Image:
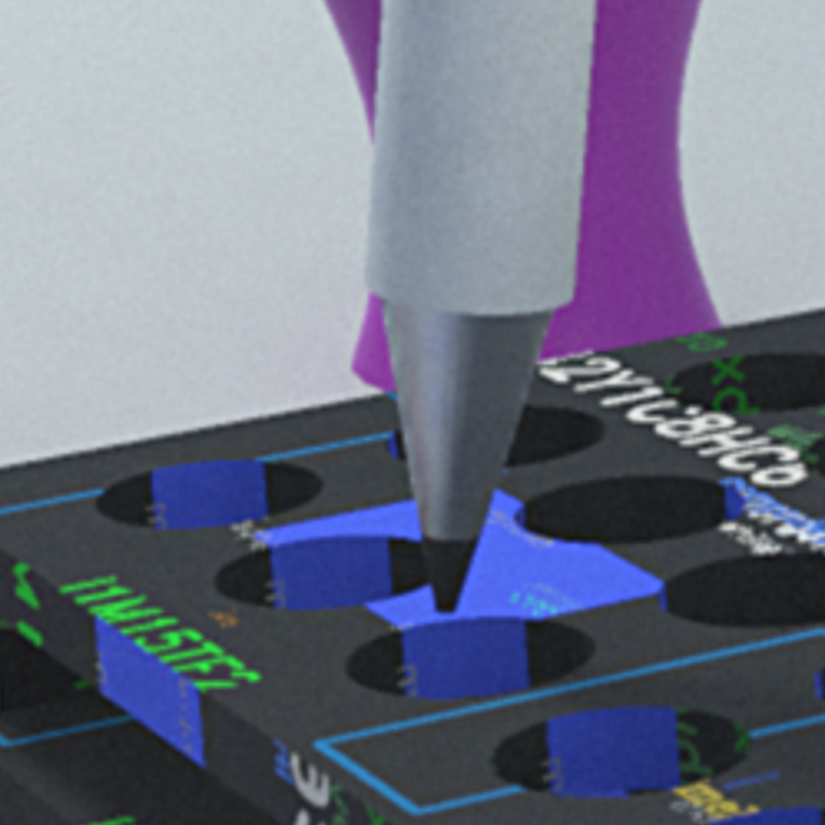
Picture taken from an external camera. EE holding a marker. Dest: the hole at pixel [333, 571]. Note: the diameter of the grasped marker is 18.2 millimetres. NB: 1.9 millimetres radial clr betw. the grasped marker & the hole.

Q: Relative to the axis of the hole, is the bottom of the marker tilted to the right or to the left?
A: left
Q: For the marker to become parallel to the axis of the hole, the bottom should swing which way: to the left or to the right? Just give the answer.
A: right
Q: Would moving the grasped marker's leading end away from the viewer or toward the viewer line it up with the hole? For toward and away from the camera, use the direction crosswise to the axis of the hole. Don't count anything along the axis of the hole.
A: away
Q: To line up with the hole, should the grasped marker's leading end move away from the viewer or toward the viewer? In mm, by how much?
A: away, 24.8 mm
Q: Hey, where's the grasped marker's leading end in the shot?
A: (445, 611)
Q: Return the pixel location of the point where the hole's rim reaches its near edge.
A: (335, 607)
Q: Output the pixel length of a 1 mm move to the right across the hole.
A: 11.0
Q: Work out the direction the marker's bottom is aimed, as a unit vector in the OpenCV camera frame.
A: [-0.09, 0.98, 0.16]
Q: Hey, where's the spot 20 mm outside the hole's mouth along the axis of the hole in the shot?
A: (318, 360)
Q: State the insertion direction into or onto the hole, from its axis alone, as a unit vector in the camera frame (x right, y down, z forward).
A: [0.04, 0.98, 0.18]
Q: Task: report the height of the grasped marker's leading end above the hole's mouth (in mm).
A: 3.3 mm
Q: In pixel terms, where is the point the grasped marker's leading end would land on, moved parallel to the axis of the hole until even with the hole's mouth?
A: (447, 647)
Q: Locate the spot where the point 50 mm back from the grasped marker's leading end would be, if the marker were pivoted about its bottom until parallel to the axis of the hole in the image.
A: (408, 54)
